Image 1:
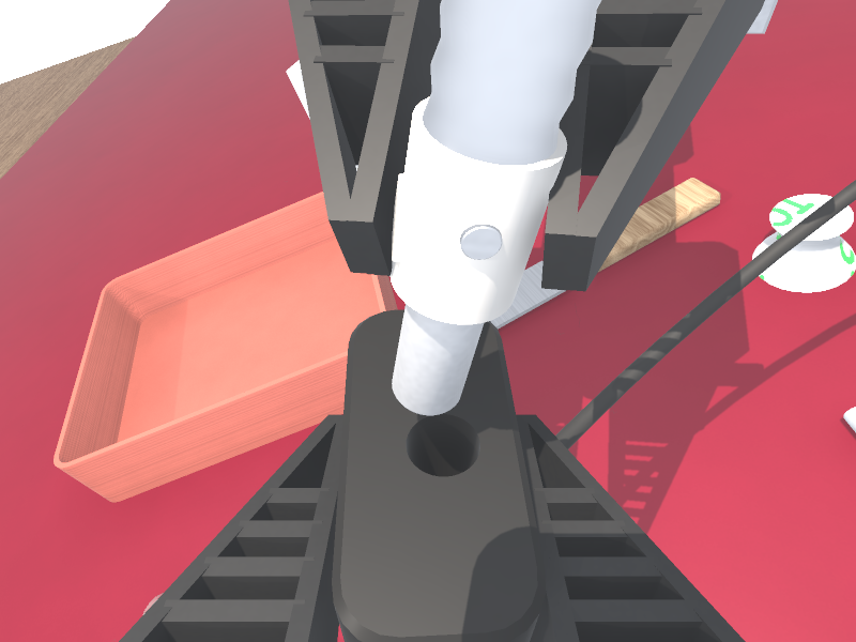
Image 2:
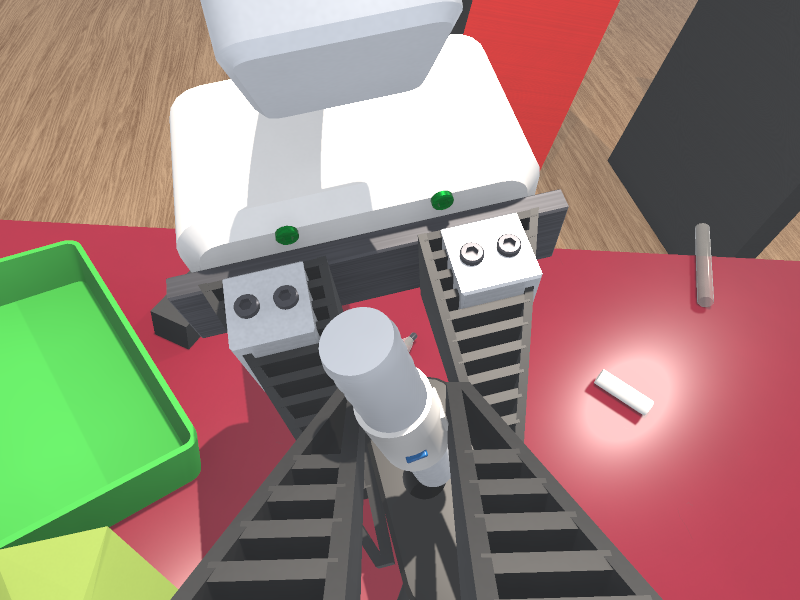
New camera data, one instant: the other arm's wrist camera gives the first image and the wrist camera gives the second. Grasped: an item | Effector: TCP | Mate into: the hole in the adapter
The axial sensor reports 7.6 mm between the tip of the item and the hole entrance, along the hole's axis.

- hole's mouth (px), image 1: (443, 444)
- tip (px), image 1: (426, 388)
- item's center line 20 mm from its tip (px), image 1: (468, 218)
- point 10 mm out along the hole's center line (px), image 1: (445, 381)
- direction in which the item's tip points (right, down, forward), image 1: [-0.16, 0.69, 0.71]
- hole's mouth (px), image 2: (424, 476)
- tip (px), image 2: (434, 466)
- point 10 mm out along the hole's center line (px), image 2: (421, 457)
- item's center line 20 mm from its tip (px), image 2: (405, 420)
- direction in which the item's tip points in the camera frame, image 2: [0.24, 0.54, 0.80]
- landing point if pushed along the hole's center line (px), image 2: (436, 481)
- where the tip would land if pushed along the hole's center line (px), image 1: (426, 434)
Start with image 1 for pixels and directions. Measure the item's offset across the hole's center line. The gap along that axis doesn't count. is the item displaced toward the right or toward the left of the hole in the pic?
toward the left
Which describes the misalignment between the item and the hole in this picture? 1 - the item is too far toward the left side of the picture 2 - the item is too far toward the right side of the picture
1
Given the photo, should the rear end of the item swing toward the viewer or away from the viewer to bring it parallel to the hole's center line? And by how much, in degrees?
away, 1°
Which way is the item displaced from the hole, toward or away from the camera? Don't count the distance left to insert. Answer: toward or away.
away
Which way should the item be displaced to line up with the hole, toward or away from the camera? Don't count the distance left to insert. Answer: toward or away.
toward
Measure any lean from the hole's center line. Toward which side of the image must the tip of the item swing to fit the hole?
Right
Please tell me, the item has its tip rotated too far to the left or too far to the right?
Too far to the left.
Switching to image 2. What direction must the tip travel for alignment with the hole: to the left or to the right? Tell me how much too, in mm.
left, 1.9 mm
